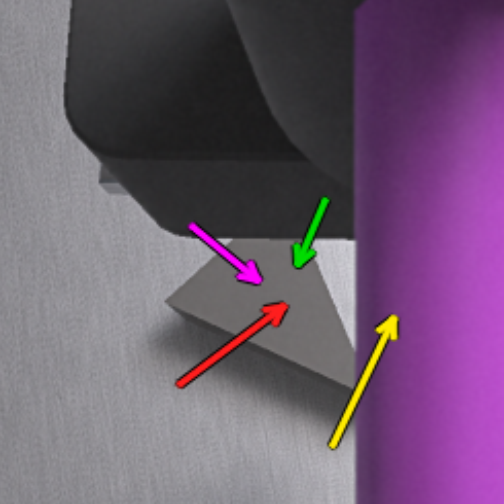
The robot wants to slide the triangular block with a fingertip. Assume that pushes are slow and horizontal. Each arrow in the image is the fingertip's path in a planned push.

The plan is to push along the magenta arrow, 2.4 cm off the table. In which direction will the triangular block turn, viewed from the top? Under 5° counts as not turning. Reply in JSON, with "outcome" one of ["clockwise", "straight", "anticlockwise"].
{"outcome": "straight"}

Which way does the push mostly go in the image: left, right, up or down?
right

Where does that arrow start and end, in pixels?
From [192, 226] to [257, 280]
